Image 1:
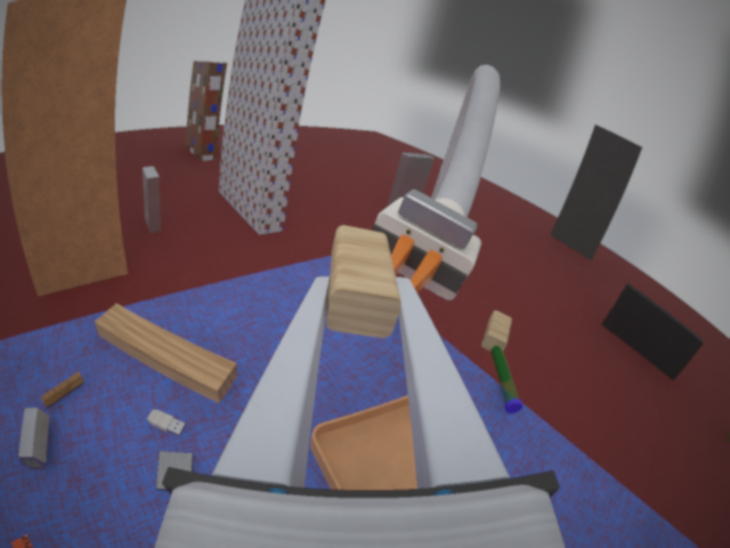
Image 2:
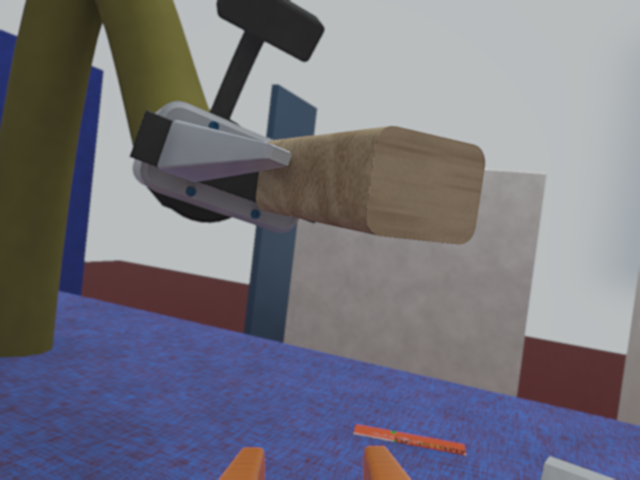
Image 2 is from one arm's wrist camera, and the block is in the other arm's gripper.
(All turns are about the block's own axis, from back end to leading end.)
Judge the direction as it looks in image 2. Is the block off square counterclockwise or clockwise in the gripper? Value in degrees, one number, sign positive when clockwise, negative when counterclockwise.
-12

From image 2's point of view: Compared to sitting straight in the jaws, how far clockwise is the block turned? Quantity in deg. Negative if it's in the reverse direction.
-12

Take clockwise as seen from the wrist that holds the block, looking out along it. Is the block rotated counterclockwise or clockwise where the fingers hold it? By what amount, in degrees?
12° clockwise

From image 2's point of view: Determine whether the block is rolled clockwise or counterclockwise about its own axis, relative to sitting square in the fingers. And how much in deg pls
12° counterclockwise
